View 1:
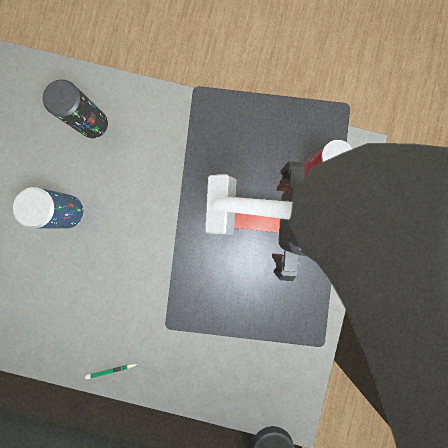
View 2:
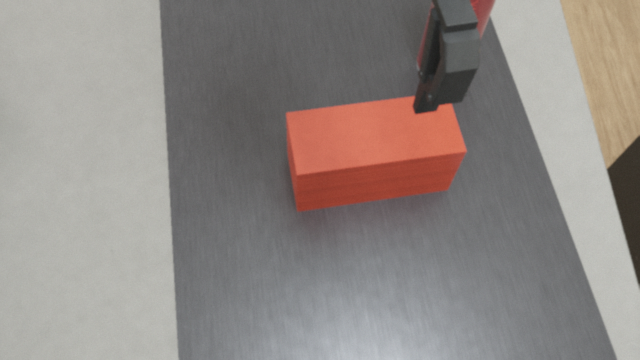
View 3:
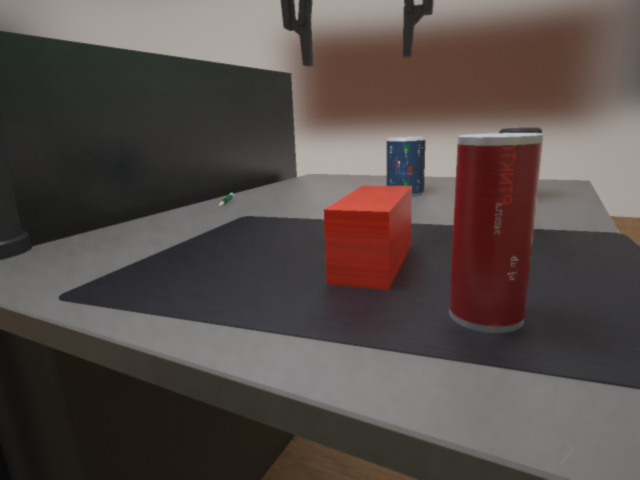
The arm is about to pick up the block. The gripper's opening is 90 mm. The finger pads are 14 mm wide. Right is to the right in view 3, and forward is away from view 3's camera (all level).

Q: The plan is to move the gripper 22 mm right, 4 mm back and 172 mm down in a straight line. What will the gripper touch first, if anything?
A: Nothing
